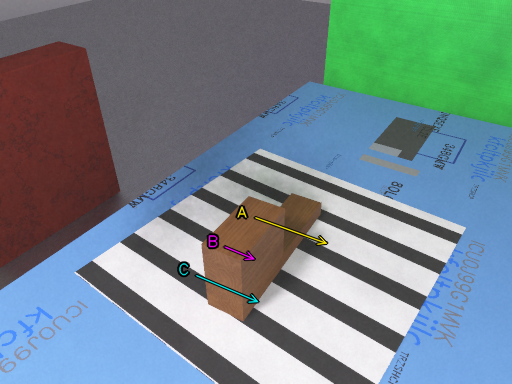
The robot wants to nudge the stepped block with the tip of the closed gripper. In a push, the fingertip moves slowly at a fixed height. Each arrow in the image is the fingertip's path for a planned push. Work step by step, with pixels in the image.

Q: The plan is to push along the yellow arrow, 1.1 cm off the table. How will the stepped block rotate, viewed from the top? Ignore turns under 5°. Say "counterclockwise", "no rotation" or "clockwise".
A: Center of mass: [256, 249]
Path: [255, 217] to [326, 243]
Looking along the push, its line passes 5.7 cm left of the center of mass.
Pushing on the left turns it clockwise.
Answer: clockwise
